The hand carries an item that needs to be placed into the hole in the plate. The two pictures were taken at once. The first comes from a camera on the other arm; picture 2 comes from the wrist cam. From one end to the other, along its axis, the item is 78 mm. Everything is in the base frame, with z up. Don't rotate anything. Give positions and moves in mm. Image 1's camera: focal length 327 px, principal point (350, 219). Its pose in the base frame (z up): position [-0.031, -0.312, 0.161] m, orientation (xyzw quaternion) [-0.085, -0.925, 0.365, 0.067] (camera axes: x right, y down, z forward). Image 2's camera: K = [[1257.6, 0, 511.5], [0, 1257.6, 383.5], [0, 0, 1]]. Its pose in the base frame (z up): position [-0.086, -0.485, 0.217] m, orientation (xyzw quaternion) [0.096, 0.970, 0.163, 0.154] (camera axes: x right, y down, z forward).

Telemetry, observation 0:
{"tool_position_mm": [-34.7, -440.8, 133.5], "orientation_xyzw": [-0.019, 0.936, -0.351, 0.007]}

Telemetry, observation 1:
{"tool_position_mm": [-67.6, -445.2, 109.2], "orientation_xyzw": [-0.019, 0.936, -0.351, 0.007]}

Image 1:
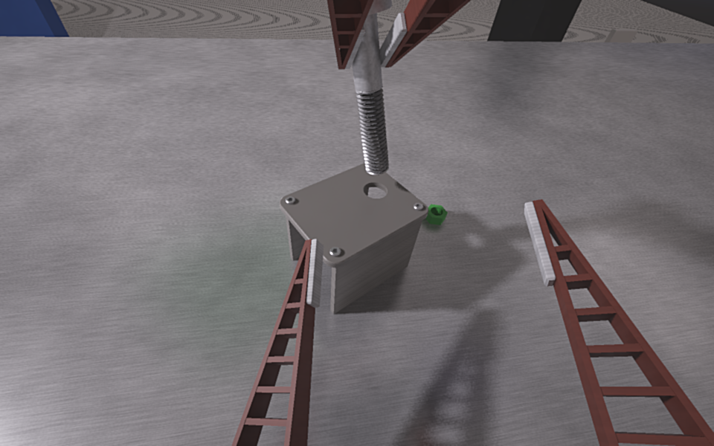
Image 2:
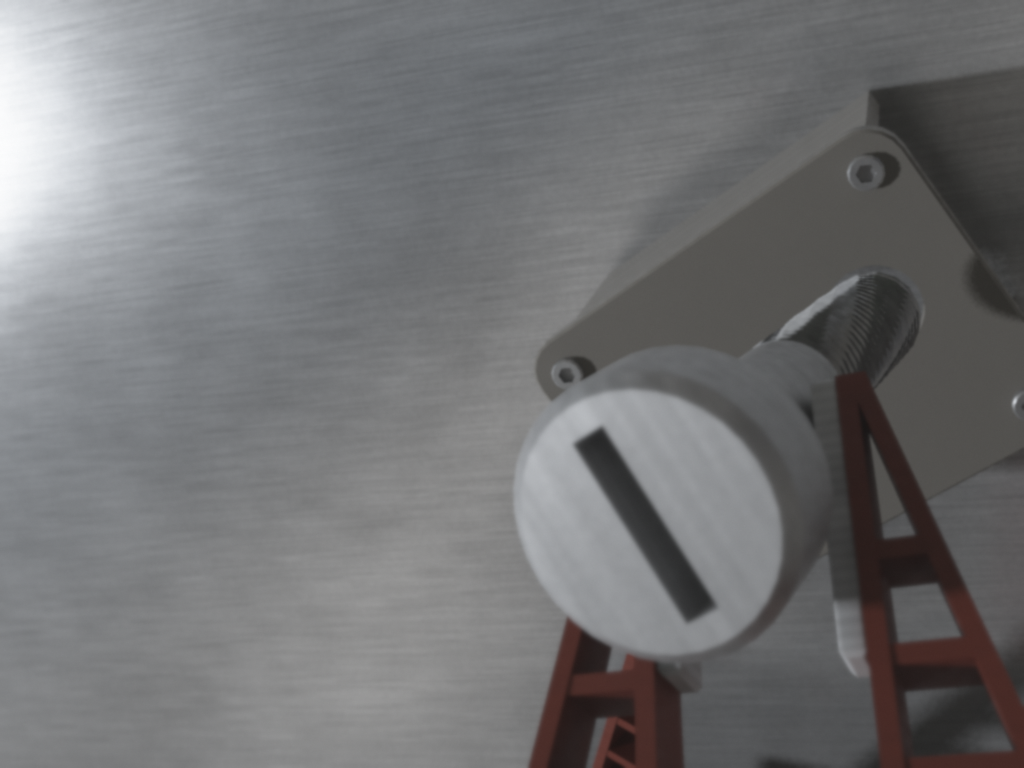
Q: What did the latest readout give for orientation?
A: [-0.019, 0.936, -0.351, 0.007]
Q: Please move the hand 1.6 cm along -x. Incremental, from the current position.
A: [-16.0, 0.0, 0.0]
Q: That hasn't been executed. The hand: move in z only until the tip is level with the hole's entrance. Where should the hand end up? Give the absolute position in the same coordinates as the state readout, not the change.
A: [-67.6, -445.2, 97.5]
